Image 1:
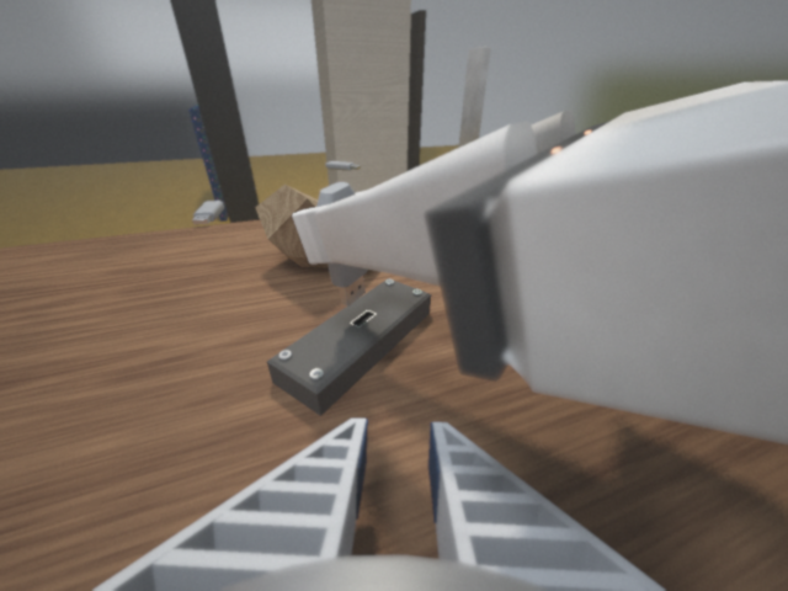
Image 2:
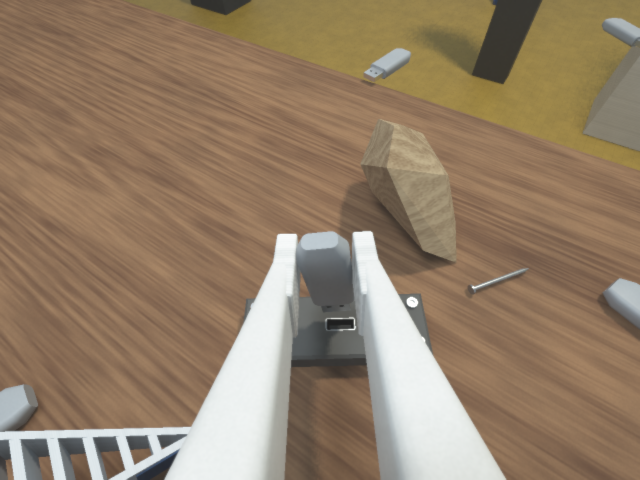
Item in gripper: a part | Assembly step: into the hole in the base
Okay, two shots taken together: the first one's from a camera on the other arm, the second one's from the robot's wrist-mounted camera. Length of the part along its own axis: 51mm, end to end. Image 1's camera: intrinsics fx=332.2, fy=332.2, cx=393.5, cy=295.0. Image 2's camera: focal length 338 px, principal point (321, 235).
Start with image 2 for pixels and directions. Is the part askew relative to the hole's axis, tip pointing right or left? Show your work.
Tip at (336, 306)
50 mm back along its center line: (320, 242)
If it were straight, that would be at (338, 241)
The difference has a component of 18.2 px left
At about 3.24 px/mm, that's 18.2 / 3.24 = 5.6 mm
Its top leans asin(5.6 / 50) = 6° that way, so its tip points right
=> Right
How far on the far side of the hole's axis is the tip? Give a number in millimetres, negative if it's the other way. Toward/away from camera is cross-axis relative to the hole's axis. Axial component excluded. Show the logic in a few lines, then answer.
Image 2: tip at (336, 306), hole at (340, 324)
Image 1: tip at (353, 298), hole at (363, 318)
Let g be the gap along the axis, d the offset away from image 2's camera, and s the offset to the right in image 2
s ≈ -1.9 mm
In image 2 it looks 7.1 mm out along the axis: 0.35 g + 0.94 d + 0.02 s = 7.1
In image 1 it looks 9.5 mm out along the axis: 0.8 g + 0.43 d + 0.41 s = 9.5
Solving: g = 11.0 mm, d = 3.5 mm
=> 3.5
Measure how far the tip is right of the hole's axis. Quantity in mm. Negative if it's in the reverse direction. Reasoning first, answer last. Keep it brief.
Tip at (336, 306), hole at (340, 324)
Gap along the axis ≈ 10.8 mm
Pushed straight in, it lands at (336, 316)
Its miss has a component of 4.3 px left
Scale that way ≈ 2.22 px/mm
Offset = 4.3 / 2.22 = 1.9 mm
=> -1.9
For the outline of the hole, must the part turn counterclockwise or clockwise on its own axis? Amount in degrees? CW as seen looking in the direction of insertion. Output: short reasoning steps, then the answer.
Across its tip, its midline runs from (322, 307) to (350, 305)
Matched to the hole, that would run from (322, 307) to (350, 305)
So it's rolled about 0°
=> 0 deg
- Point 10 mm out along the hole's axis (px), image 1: (362, 300)
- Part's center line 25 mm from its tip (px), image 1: (345, 250)
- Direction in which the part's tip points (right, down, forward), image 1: [0.06, 0.79, 0.61]
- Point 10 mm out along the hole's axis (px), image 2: (340, 315)
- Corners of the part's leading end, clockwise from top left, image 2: (322, 302), (350, 300), (350, 310), (322, 312)
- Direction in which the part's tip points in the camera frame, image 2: [0.14, 0.57, 0.81]
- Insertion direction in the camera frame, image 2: [0.02, 0.57, 0.82]
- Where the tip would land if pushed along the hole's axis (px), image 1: (355, 317)
